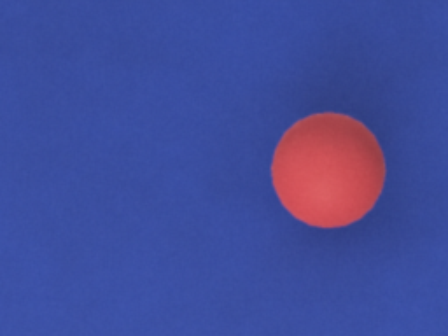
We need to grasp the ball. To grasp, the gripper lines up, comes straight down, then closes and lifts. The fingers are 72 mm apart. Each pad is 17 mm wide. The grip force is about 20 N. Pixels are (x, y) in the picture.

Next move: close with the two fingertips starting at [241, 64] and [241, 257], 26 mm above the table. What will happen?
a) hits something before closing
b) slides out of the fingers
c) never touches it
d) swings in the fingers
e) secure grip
c
